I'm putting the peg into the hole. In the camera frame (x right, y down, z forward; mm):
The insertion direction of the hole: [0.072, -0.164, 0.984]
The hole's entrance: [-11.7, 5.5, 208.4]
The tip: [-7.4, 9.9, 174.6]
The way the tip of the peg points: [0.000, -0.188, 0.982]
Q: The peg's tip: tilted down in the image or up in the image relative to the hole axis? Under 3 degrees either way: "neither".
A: neither

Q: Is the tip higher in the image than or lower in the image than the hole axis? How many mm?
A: higher, 1.3 mm

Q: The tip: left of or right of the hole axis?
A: right

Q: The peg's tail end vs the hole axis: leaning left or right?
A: right
